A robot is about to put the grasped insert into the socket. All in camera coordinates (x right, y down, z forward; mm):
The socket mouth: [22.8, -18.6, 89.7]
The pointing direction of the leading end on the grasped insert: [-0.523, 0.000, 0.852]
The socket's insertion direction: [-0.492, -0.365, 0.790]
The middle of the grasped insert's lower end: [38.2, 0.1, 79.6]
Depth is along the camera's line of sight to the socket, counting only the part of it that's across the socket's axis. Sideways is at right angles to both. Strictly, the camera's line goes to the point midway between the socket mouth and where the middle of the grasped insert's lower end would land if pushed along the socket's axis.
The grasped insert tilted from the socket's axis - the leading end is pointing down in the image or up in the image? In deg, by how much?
down, 21 deg

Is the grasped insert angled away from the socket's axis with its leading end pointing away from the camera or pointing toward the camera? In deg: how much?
away, 4 deg

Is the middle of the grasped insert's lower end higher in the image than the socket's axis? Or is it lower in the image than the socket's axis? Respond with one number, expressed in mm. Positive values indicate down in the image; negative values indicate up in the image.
10

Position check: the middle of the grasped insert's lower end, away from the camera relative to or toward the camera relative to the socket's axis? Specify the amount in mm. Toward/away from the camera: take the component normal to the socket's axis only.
away, 9 mm
